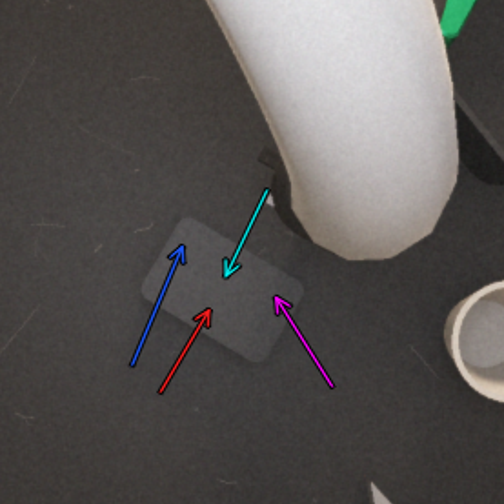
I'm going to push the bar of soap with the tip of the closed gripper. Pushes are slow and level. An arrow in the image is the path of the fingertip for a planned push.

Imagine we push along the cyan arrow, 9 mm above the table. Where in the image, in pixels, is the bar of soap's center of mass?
(221, 289)

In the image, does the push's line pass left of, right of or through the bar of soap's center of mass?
Through it

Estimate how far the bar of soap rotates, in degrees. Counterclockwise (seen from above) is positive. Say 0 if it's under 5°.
0
